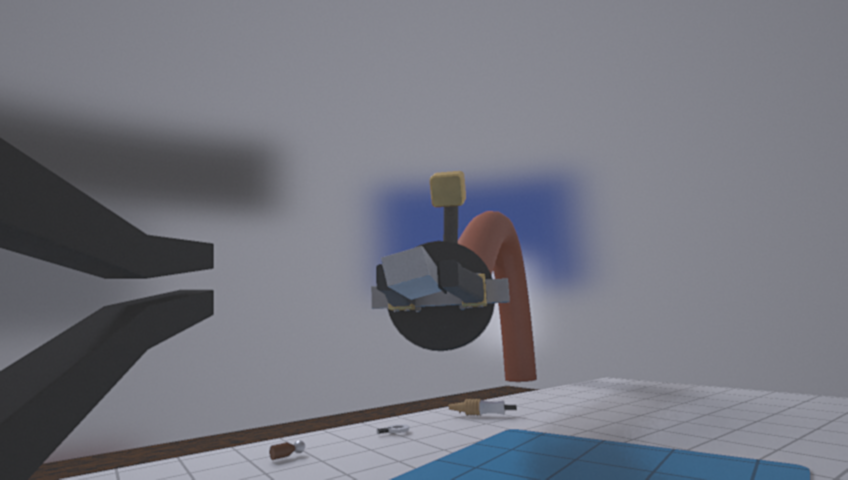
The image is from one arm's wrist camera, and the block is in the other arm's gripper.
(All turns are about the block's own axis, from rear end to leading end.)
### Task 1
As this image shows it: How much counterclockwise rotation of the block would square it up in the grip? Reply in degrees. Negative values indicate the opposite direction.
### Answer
-12.6
